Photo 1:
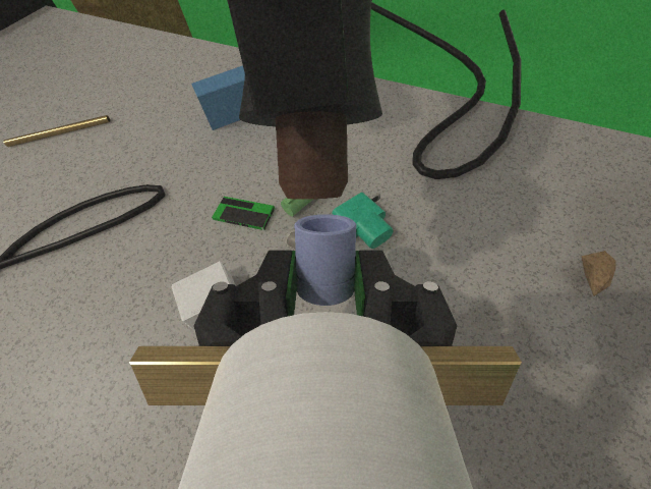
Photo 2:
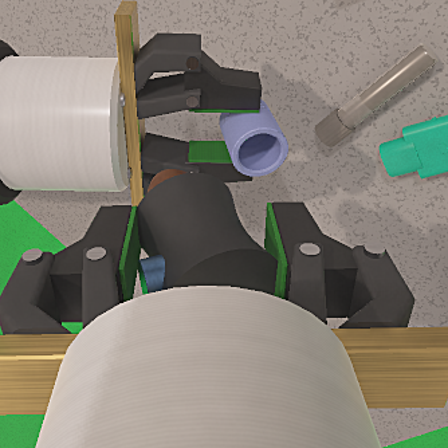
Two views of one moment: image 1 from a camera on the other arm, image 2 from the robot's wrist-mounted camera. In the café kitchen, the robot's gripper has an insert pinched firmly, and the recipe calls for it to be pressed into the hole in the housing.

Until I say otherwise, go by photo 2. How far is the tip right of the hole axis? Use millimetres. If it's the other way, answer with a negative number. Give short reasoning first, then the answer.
Tip at x=168, y=185, hole at x=260, y=153
Gap along the axis ≈ 19.3 mm
Pushed straight in, it lands at x=163, y=153
Its miss has a component of 92.4 px left
Scale that way ≈ 2.65 px/mm
Offset = 92.4 / 2.65 = 34.9 mm
Answer: -34.9
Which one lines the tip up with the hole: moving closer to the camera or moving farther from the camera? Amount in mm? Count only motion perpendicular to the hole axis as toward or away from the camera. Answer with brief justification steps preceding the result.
Photo 2: tip at x=168, y=185, hole at x=260, y=153
Photo 1: tip at x=314, y=197, hole at x=325, y=223
Let g be the gap along the axis, d the offset away from photo 2's camera, and s the offset to the right in photo 2
s ≈ -34.9 mm
In photo 2 it looks -3.2 mm out along the axis: 0.6 g + 0.79 d + 0.13 s = -3.2
In photo 1 it looks 6.3 mm out along the axis: 0.95 g + 0.09 d + 0.31 s = 6.3
Solving: g = 19.2 mm, d = -12.9 mm
Answer: farther, 12.9 mm
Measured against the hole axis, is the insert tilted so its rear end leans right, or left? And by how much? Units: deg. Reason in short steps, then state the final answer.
Tip at x=168, y=185
30 mm back along its center line: x=197, y=242
If it were straight, that would be at x=177, y=248
The difference has a component of 19.7 px right
At about 3.48 px/mm, that's 19.7 / 3.48 = 5.7 mm
Its rear end leans asin(5.7 / 30) = 11° that way, so its tip points left
Answer: right, 11°
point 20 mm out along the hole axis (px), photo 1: x=325, y=167
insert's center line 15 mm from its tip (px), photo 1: x=311, y=132
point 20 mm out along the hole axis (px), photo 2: x=274, y=184
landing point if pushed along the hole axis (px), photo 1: x=315, y=269
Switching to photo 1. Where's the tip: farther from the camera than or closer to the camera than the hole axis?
closer
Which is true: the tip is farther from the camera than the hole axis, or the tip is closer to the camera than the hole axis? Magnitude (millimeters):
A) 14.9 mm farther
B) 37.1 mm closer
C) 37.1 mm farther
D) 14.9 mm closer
B
